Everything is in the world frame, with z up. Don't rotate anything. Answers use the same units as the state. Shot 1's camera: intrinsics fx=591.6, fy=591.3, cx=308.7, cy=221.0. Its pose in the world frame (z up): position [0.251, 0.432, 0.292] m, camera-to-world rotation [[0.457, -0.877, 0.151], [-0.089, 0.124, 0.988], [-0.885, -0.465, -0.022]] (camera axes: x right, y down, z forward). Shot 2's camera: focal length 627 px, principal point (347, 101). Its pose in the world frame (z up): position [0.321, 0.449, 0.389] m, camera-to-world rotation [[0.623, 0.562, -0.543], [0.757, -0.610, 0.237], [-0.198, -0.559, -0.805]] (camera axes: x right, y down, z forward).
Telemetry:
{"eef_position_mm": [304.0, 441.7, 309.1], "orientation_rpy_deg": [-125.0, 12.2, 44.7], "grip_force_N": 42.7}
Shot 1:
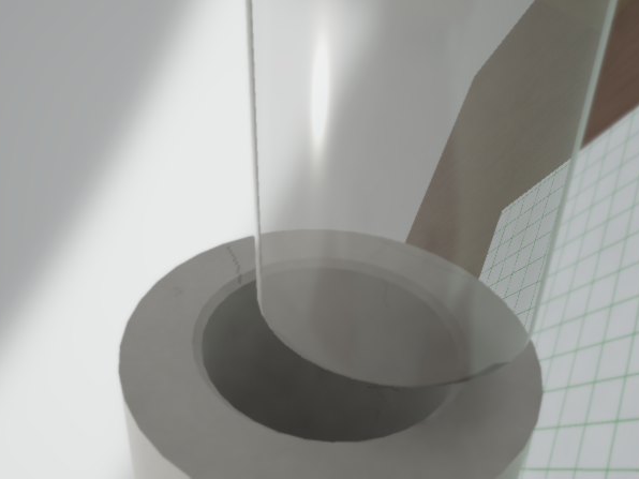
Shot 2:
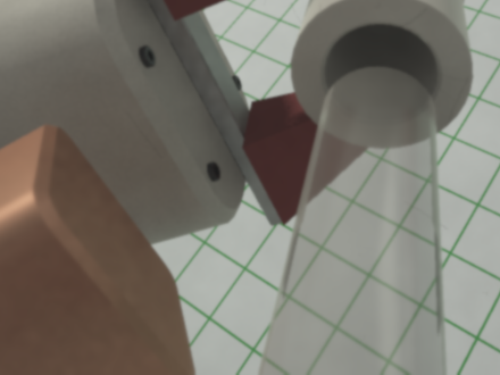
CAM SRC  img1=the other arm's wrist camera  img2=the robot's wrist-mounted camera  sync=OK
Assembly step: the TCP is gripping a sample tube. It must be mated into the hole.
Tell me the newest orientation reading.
[-125.0, 12.2, 44.7]
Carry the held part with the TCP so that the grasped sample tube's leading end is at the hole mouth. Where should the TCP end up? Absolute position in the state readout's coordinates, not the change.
[298.9, 447.2, 311.8]
